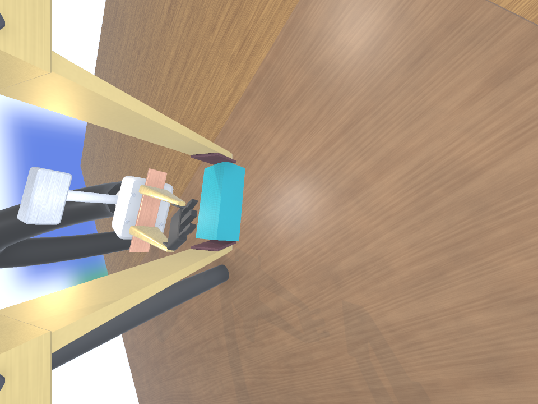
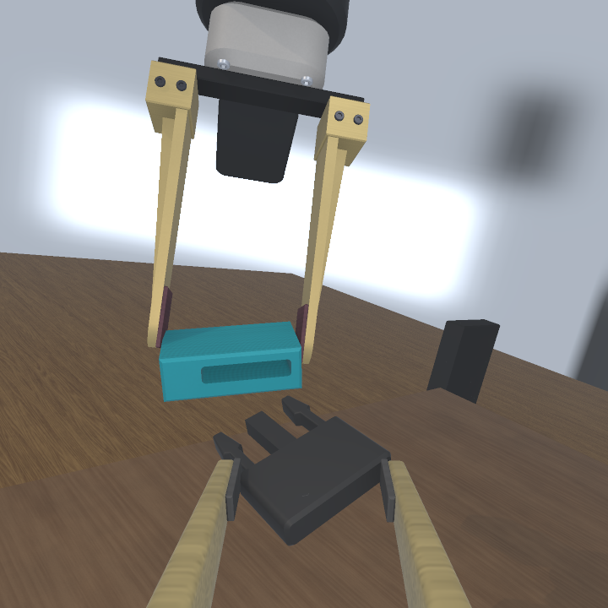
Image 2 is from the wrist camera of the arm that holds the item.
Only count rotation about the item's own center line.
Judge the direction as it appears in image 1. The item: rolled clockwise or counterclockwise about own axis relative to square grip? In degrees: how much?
Clockwise, 9°
